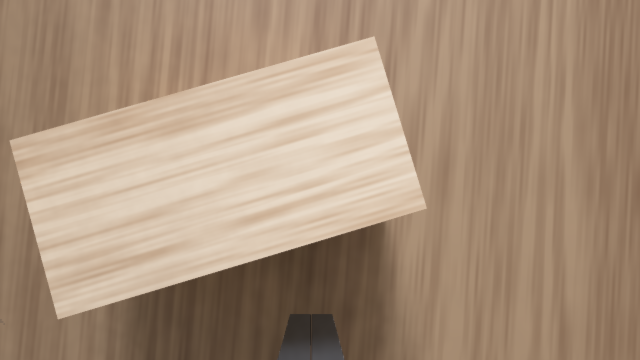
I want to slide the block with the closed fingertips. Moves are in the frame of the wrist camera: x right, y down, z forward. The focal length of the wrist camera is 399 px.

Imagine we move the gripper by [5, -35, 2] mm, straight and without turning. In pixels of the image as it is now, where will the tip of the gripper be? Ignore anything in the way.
[327, 218]

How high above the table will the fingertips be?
10 mm

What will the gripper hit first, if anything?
The block
